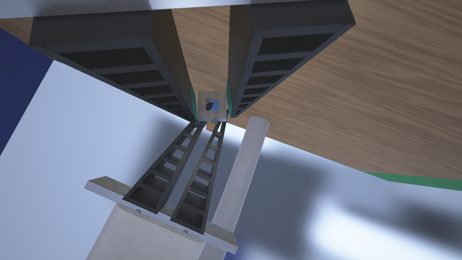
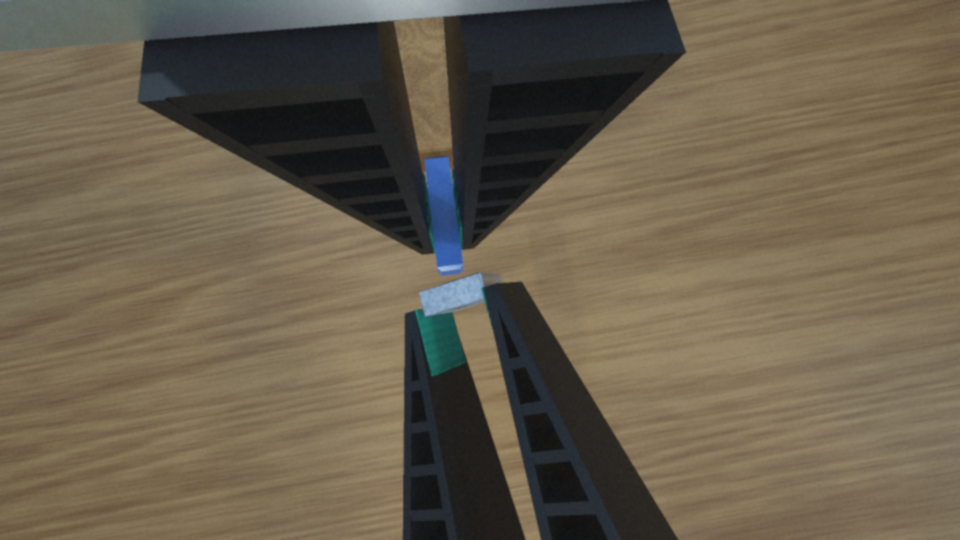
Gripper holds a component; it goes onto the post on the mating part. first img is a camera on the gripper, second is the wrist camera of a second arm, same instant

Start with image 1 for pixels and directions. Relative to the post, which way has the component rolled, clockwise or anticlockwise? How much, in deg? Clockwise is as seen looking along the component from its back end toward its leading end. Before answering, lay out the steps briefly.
Across its leading end, its midline runs from [198, 108] to [226, 108]
Matched to the post, that would run from [200, 102] to [225, 113]
So it's rolled about 24° anticlockwise
Answer: Anticlockwise, 24 degrees

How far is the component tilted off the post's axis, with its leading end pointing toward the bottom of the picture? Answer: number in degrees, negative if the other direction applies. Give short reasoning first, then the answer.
Leading end at [212, 108]
10 mm back along its center line: [211, 102]
If it were straight, that would be at [213, 104]
The difference has a component of 2.4 px toward the top of the picture
At about 1.55 px/mm, that's 2.4 / 1.55 = 1.5 mm
Its back end leans asin(1.5 / 10) = 9° that way, so its leading end points toward the bottom of the picture
Answer: 9

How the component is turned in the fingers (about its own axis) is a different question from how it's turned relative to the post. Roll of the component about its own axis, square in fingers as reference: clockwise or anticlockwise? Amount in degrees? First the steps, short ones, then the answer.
Across its leading end, its midline runs from [198, 108] to [226, 108]
Square in the fingers, that would run from [198, 109] to [226, 106]
So it's rolled about 8° clockwise
Answer: Clockwise, 8 degrees

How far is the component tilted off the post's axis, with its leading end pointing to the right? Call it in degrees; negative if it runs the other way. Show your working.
Leading end at [212, 108]
10 mm back along its center line: [211, 102]
If it were straight, that would be at [213, 104]
The difference has a component of 1.2 px to the left
At about 1.6 px/mm, that's 1.2 / 1.6 = 0.7 mm
Its back end leans asin(0.7 / 10) = 4° that way, so its leading end points to the right
Answer: 4
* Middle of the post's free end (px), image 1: [217, 106]
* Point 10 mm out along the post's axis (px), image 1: [218, 103]
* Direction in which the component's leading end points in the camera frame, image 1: [-0.05, 0.27, 0.96]
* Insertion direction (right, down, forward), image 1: [-0.13, 0.12, 0.98]
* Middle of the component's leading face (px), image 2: [461, 282]
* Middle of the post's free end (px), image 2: [451, 272]
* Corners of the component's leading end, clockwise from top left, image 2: [417, 292], [480, 271], [501, 273], [446, 291]
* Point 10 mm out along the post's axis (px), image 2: [455, 305]
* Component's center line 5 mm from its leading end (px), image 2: [466, 299]
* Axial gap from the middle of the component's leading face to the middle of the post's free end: 4.3 mm
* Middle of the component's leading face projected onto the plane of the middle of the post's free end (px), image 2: [459, 268]
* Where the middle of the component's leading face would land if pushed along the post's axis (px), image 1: [212, 109]

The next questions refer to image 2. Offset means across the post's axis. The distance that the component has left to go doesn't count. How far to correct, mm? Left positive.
2.7 mm

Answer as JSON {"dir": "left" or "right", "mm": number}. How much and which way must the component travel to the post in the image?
{"dir": "left", "mm": 2.7}

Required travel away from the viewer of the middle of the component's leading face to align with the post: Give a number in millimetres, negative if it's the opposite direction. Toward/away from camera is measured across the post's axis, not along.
3.6

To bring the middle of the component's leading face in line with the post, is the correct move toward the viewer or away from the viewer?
Away
